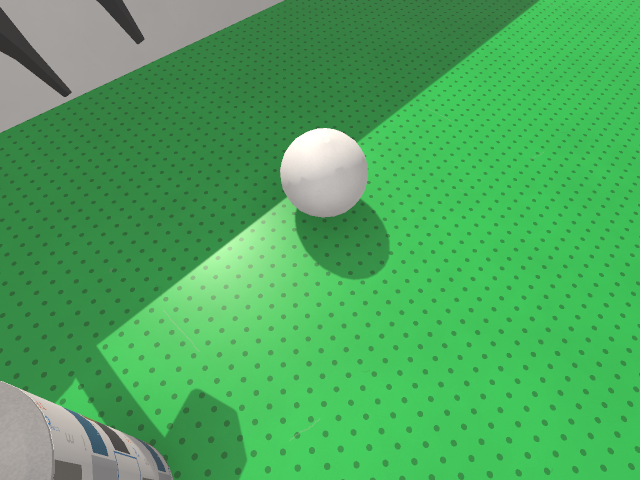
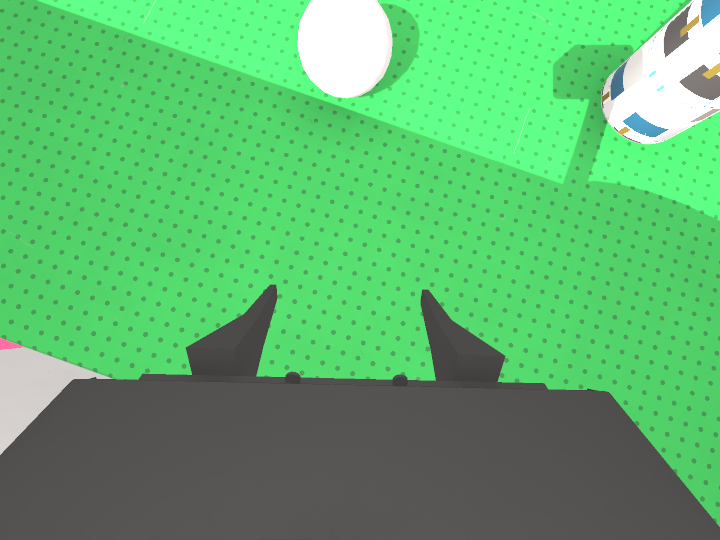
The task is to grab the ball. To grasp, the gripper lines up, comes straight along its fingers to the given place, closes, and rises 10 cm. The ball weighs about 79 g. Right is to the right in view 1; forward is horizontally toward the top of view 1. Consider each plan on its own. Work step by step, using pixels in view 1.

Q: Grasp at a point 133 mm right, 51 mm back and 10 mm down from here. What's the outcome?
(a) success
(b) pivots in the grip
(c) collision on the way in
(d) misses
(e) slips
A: Open fingertips: [263, 162] and [312, 99]
Their height above the table: 63 mm
Way in: clear.
Between the pads: nothing. They close 9 mm short of it.
Answer: d

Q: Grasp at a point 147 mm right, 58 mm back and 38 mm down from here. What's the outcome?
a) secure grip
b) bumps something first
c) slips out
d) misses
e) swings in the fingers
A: Open fingertips: [286, 199] and [329, 135]
Their height above the table: 34 mm
Way in: clear.
The fingers overlap it by 22 mm from their tips.
Width at the pads: 58 mm
Once gripped, the pads press on it about 20° from head-on.
Weight: about 79 g
Center of mass: [324, 173]
The pads can hold that.
Answer: a

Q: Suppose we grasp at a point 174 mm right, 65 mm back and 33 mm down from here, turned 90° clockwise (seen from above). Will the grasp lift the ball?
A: Open fingertips: [301, 152] and [396, 185]
Their height above the table: 40 mm
Way in: a finger hits the ball at [308, 132].
Answer: No

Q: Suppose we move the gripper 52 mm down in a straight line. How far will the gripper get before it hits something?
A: Path of the gripper's tip: [107, 66] to [133, 124]
Height above the table: 73 mm to 21 mm
Nothing is in the way.
Answer: All the way

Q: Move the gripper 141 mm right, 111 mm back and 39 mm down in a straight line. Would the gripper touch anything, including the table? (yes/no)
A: Path of the gripper's tip: [107, 66] to [300, 225]
Height above the table: 73 mm to 34 mm
After 145 mm, a finger hits the ball at [285, 151].
Answer: yes
